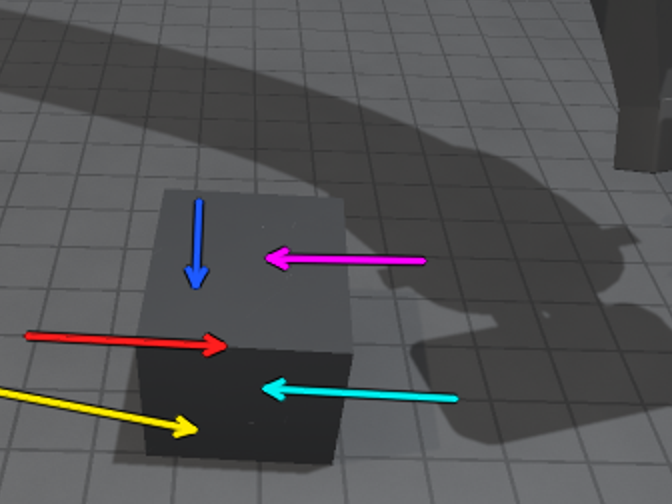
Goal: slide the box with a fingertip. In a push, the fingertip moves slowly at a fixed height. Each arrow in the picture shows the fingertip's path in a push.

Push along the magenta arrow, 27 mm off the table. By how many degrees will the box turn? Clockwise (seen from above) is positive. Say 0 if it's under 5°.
-34

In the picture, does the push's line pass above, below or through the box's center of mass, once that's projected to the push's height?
Above it

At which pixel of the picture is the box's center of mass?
[246, 324]

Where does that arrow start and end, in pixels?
From [423, 260] to [269, 258]
